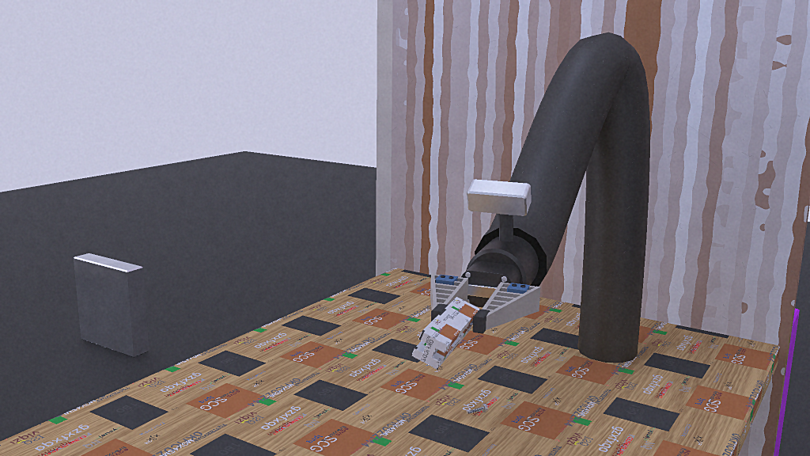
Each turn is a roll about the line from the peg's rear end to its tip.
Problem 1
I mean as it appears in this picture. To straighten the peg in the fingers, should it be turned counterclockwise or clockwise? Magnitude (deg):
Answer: counterclockwise, 21 degrees
